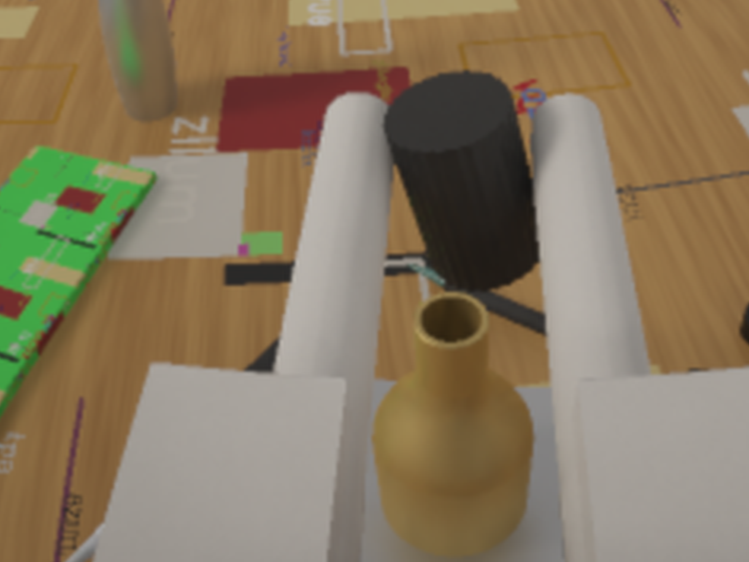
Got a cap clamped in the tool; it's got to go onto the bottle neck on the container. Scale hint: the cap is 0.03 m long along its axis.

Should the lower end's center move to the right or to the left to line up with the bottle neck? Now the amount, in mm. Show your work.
Lower end at [488, 247], bottle neck at [451, 318]
Gap along the axis ≈ 23.4 mm
Pushed straight on, it lands at [485, 334]
Its miss has a component of 34.5 px to the right
Scale that way ≈ 5.43 px/mm
Offset = 34.5 / 5.43 = 6.4 mm
Answer: left, 6.4 mm

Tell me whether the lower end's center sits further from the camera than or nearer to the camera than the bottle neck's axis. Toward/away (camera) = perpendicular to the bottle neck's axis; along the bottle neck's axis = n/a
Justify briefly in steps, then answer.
Lower end at [488, 247], bottle neck at [451, 318]
Gap along the axis ≈ 23.4 mm
Pushed straight on, it lands at [485, 334]
Its miss has a component of 15.2 px nearer to the camera
Scale that way ≈ 4.06 px/mm
Offset = 15.2 / 4.06 = 3.7 mm
Answer: nearer

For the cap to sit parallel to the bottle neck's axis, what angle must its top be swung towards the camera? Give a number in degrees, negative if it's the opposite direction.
0

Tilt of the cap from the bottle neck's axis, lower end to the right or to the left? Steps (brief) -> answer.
Lower end at [488, 247]
20 mm back along its center line: [461, 159]
If it were straight, that would be at [490, 157]
The difference has a component of 28.5 px to the left
At about 6.53 px/mm, that's 28.5 / 6.53 = 4.4 mm
Its top leans asin(4.4 / 20) = 13° that way, so its lower end points to the right
Answer: right
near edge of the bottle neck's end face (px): [450, 347]
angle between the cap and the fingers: 90 deg
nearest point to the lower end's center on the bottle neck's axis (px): [450, 232]
